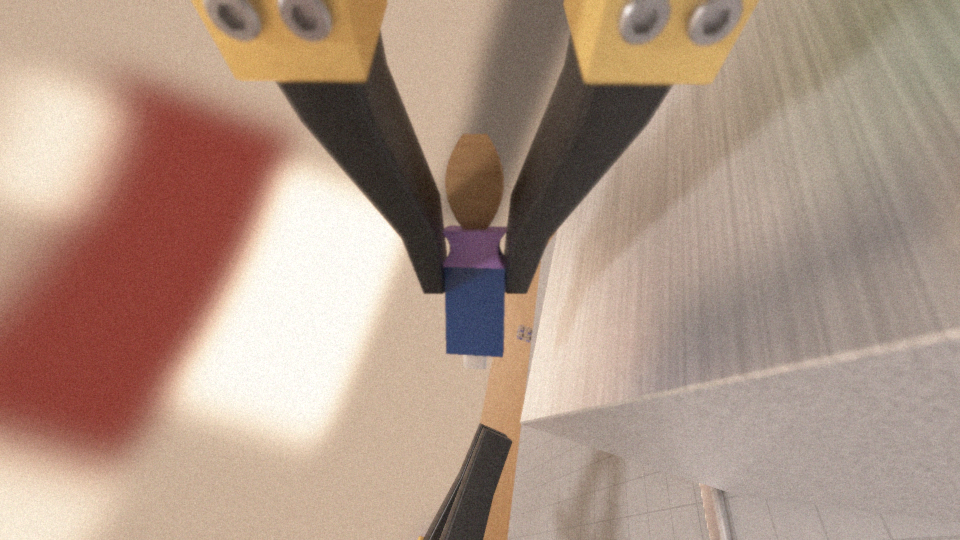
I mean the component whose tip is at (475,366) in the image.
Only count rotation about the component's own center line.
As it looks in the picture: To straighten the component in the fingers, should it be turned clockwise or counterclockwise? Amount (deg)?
8° counterclockwise

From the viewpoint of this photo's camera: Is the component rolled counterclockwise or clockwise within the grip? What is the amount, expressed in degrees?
8° clockwise

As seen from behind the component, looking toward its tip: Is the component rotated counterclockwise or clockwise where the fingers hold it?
Clockwise
